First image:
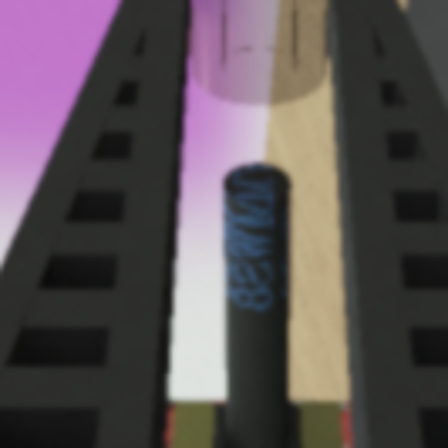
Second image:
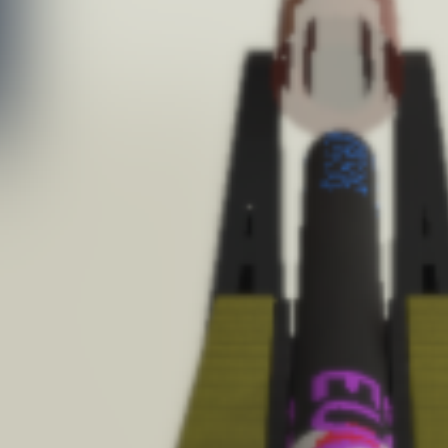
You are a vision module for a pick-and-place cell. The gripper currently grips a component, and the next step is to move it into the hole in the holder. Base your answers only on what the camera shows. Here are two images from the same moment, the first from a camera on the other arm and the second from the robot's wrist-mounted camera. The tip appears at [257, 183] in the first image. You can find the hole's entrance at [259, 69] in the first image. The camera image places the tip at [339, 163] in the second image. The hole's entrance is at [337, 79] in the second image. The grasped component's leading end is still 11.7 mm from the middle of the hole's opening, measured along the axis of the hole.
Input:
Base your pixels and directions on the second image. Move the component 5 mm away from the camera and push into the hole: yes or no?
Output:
No. That move goes the wrong way. Tilt the component's rear end 2.1 degrees away from the camera, pivoting on its tip. Move the component 5 mm toward the camera. Then push it straight in.
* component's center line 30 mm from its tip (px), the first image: [257, 383]
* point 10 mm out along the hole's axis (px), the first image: [259, 145]
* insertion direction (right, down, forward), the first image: [0.00, -0.90, -0.44]
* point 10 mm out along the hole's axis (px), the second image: [337, 115]
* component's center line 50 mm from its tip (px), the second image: [339, 427]
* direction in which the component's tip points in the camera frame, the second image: [0.00, -0.46, 0.89]
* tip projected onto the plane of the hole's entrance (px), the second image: [339, 119]
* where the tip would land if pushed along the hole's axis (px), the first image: [257, 93]
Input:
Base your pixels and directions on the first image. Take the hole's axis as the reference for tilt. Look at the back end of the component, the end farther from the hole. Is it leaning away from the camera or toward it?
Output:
Away
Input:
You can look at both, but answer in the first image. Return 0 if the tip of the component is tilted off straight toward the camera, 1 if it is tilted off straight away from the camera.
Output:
0
